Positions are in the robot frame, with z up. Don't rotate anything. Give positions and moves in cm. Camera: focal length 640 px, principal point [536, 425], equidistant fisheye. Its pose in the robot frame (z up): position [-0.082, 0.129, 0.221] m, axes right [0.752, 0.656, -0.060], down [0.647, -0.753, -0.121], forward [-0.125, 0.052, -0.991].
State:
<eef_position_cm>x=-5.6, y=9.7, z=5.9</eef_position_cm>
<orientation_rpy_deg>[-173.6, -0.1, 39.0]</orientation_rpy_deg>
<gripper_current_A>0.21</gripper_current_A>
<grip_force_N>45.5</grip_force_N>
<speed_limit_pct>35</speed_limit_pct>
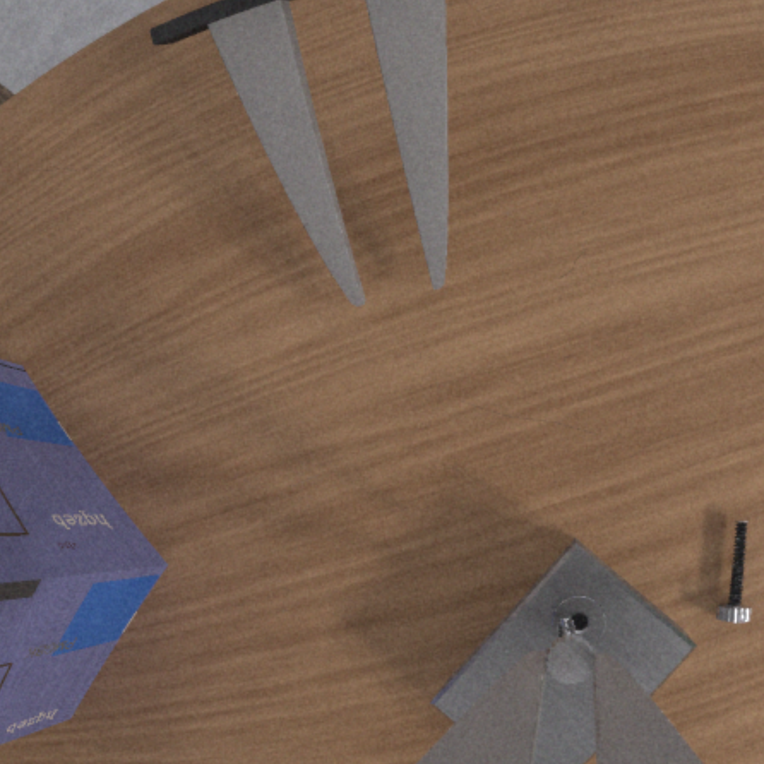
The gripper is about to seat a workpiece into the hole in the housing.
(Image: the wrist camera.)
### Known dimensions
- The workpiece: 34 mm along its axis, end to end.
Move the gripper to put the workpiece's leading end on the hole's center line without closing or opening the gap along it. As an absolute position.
x=-5.4, y=10.0, z=5.9
